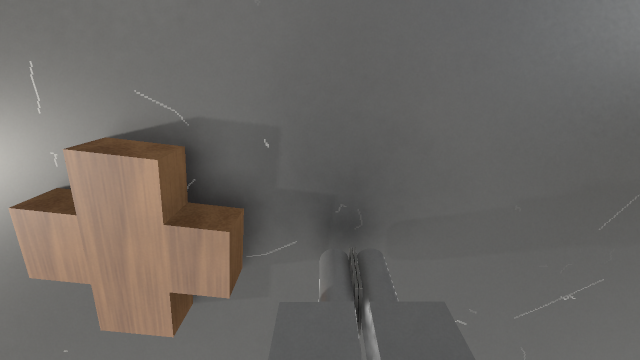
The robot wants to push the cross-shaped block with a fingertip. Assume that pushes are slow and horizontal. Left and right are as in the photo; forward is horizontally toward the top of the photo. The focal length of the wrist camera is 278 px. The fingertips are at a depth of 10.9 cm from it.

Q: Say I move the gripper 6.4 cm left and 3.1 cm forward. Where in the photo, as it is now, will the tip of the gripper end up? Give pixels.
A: [174, 194]

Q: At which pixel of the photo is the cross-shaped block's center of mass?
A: [141, 241]

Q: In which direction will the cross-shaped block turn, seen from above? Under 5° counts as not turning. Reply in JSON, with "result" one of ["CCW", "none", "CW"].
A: {"result": "CCW"}

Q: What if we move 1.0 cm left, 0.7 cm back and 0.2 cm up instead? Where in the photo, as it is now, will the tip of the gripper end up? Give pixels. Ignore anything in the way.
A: [324, 285]
